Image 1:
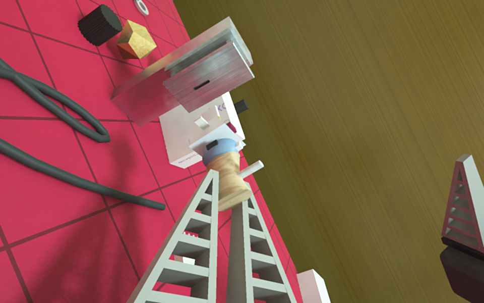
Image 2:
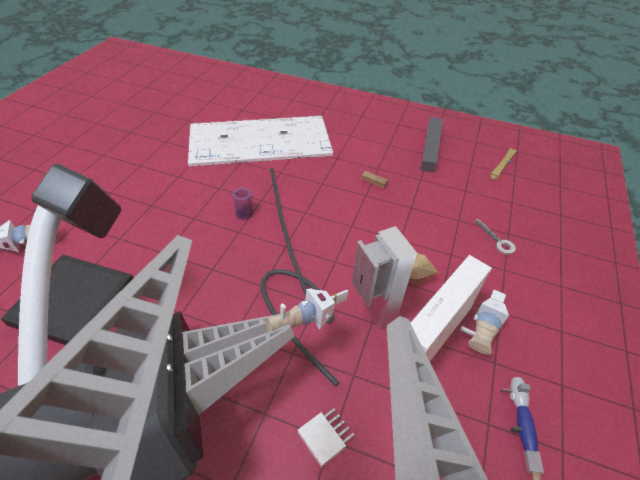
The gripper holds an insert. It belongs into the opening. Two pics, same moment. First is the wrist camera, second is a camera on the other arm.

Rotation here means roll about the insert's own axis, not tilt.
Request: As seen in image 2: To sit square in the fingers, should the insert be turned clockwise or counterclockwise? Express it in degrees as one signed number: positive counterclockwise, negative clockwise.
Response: +26.5

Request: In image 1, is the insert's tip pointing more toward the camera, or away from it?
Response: Away
